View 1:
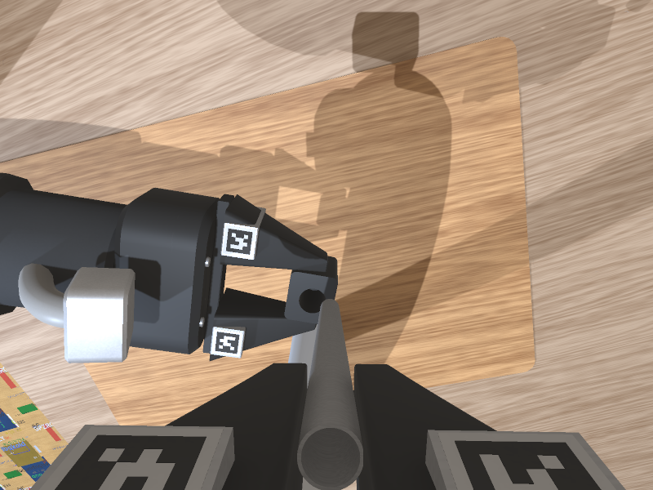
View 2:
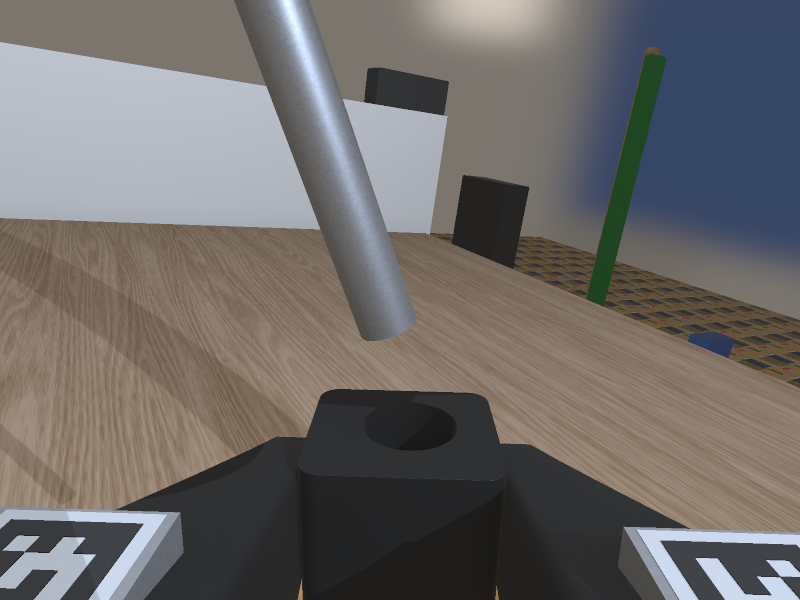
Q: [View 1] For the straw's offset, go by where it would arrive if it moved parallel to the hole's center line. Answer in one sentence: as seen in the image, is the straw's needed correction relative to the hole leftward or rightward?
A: Its needed correction is leftward.
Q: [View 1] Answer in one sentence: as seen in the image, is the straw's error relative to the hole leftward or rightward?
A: Its error is rightward.
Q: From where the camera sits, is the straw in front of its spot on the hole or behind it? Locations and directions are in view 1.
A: in front
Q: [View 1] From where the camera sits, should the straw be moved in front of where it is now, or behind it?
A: behind
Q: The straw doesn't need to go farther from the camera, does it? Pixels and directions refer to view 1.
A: Yes, it does.
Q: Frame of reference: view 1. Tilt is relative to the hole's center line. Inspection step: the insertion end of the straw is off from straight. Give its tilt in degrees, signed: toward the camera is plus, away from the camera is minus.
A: -19°
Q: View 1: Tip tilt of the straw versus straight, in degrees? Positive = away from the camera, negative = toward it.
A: +19°
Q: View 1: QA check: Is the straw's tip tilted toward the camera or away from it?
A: The tip is tilted 19° away from the camera.
